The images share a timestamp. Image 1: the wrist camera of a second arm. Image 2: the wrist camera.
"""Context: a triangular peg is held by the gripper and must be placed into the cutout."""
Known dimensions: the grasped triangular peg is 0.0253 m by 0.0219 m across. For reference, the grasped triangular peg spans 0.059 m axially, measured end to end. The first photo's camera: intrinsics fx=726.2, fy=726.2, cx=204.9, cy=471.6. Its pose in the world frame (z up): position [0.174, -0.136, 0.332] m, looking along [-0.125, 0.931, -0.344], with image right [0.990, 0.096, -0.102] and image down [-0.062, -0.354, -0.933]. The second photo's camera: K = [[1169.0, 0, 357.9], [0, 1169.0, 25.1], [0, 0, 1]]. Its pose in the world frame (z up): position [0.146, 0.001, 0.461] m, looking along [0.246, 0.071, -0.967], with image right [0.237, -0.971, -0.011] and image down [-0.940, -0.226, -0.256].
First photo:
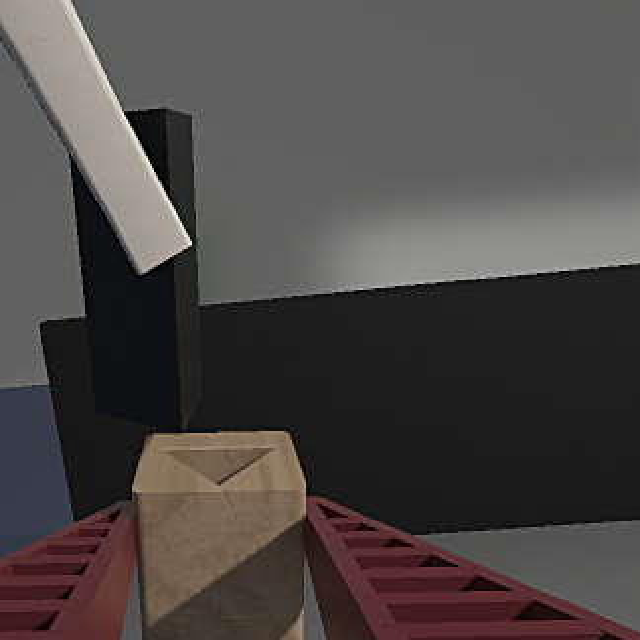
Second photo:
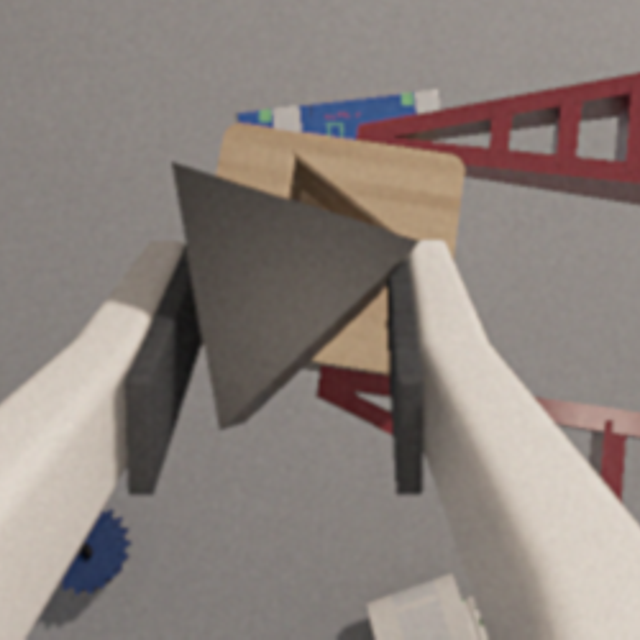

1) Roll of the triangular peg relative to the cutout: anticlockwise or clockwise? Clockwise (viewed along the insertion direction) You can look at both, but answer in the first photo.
Anticlockwise

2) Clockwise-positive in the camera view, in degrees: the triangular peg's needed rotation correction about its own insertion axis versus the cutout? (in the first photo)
21°

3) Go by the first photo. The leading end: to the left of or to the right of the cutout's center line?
Left

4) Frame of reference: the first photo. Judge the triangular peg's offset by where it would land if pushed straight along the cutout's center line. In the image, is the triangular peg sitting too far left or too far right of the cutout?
Left

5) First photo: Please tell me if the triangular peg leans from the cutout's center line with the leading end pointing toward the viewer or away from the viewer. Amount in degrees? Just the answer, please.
3 degrees away

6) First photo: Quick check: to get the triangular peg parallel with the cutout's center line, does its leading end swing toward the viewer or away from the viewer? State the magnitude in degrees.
3 degrees toward

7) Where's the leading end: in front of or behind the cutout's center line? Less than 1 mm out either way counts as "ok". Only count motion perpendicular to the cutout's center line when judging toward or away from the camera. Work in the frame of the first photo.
Behind

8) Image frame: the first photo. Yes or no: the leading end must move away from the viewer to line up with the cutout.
No
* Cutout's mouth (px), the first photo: x=218, y=458
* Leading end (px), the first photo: x=159, y=413
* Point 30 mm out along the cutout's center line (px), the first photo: x=215, y=317
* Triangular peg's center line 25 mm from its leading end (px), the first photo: x=152, y=296
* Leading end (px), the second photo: x=279, y=319
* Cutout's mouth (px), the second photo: x=328, y=246
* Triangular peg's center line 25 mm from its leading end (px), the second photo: x=276, y=304
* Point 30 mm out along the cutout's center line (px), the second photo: x=323, y=212
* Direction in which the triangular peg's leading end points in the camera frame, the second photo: [-0.05, 0.31, 0.95]
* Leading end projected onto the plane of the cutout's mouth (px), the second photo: x=282, y=324
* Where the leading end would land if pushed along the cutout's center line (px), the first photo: x=161, y=452

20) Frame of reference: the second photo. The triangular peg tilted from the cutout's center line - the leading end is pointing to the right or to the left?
Left

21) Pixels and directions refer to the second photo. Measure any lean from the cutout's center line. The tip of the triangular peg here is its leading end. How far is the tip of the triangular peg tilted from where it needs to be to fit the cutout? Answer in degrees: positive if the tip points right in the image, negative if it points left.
-3°
